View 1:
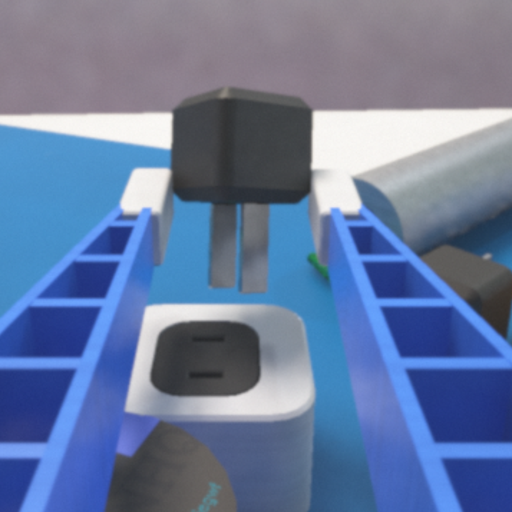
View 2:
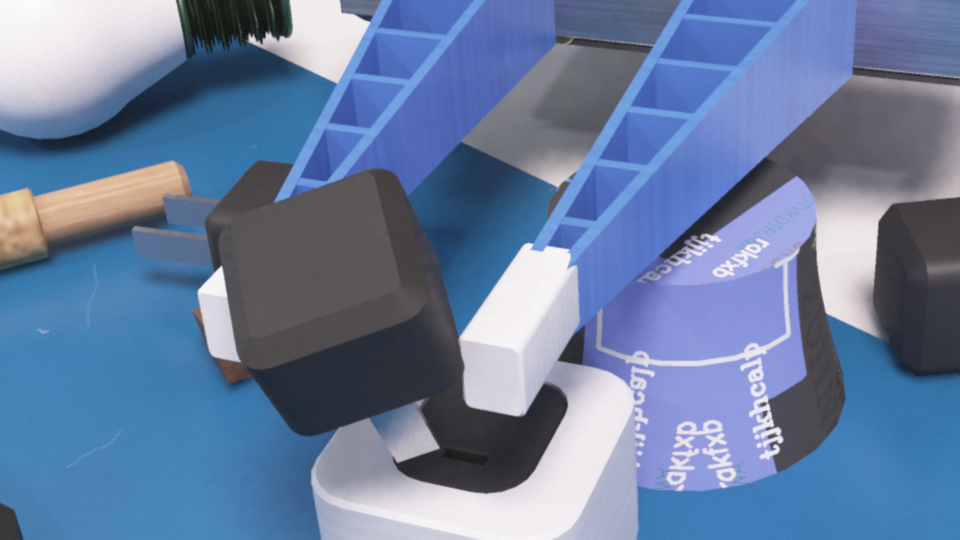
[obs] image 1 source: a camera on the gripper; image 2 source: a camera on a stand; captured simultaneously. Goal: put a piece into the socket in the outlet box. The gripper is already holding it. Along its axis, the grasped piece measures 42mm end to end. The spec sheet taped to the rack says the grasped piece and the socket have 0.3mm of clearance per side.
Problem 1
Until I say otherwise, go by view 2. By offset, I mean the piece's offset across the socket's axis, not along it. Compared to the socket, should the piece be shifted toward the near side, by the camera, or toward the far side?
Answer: Toward the far side, 7 mm.
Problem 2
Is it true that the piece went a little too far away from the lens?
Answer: No
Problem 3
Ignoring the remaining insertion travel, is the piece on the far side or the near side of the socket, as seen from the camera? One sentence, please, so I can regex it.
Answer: It is on the near side.
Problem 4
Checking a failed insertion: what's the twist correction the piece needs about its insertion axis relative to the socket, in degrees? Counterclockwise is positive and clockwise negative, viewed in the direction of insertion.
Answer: -32°
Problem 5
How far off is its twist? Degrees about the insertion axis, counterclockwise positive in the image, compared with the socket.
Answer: +32
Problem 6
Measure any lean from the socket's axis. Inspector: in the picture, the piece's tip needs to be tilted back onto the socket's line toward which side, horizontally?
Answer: Left
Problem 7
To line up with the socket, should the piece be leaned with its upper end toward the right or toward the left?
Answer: Its upper end should be leaned toward the right.
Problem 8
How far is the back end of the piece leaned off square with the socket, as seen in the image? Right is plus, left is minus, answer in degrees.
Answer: -12°
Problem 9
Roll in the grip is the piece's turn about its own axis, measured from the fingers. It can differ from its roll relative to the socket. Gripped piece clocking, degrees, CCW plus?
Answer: +32°
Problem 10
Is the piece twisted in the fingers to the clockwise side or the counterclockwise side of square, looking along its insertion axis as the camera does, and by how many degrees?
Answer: the counterclockwise side, 32 degrees
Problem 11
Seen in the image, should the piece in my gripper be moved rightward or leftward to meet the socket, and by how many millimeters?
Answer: Rightward, 10 mm
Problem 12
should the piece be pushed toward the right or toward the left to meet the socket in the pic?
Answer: toward the right
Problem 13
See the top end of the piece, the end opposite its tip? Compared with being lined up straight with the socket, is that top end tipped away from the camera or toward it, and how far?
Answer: Toward the camera, 21 degrees.
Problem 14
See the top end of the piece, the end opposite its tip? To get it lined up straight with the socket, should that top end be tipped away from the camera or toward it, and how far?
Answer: Away from the camera, 21 degrees.
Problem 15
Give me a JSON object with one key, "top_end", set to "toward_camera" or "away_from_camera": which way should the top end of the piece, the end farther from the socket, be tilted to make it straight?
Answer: {"top_end": "away_from_camera"}
